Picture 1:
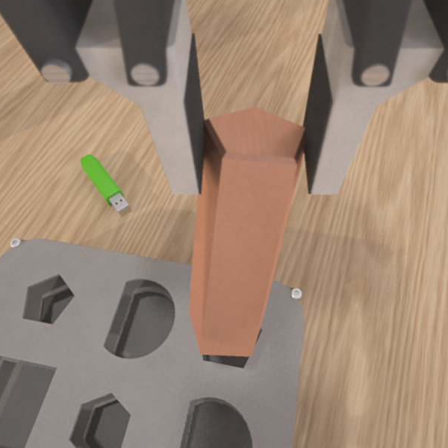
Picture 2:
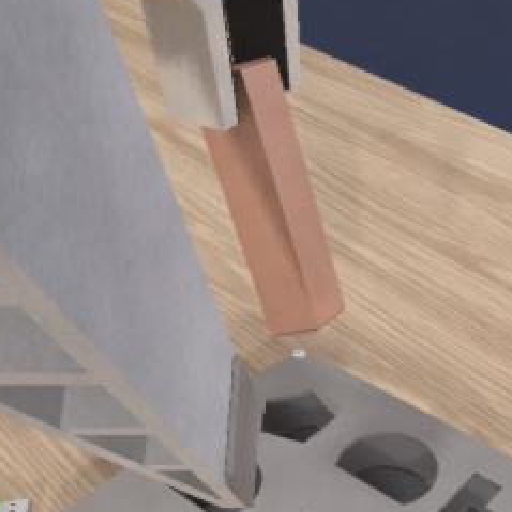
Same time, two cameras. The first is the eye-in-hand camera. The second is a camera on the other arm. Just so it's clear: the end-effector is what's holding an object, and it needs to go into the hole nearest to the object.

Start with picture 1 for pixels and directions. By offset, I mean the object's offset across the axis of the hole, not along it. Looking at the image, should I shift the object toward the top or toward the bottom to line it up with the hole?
Shift it toward the top of the image.

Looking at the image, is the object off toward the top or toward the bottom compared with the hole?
It's off toward the bottom of the image.

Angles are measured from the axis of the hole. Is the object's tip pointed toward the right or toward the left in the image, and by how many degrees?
Toward the left, 7°

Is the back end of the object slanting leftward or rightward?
It slants rightward.

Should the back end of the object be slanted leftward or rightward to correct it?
It should be slanted leftward.

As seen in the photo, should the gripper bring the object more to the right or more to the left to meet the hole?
It should bring it more to the left.

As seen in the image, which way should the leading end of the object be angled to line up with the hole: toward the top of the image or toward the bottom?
top

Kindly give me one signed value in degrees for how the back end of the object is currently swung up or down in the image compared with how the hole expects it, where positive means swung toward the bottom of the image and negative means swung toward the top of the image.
-20°

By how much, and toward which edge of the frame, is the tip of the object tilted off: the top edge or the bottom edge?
20° toward the bottom edge

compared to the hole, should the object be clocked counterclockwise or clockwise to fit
clockwise

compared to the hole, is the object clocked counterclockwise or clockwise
counterclockwise
